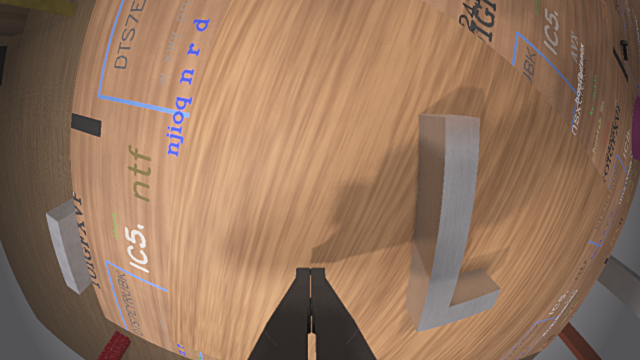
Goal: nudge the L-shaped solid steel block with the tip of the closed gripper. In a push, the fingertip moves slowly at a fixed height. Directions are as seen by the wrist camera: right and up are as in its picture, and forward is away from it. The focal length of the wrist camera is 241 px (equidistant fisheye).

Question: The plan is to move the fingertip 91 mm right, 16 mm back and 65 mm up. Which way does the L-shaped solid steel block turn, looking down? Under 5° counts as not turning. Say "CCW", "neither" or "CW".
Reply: CW

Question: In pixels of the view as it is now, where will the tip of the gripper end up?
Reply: [490, 145]

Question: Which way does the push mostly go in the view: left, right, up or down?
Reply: right

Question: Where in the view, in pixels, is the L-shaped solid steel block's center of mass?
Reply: [447, 255]
